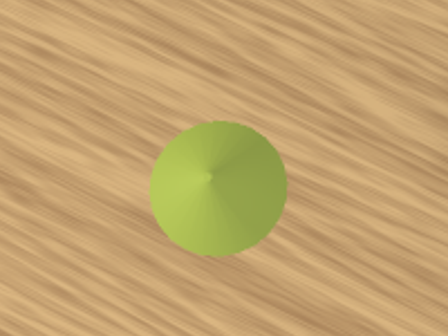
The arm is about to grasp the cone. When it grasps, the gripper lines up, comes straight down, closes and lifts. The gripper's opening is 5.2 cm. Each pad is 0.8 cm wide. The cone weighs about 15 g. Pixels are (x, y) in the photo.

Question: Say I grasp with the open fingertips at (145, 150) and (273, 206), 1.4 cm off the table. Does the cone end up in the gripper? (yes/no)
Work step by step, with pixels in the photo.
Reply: Way in: clear.
The fingers overlap it by 0.8 cm from their tips.
They meet a corner or a slope.
That's too steep for friction to hold.
Answer: no
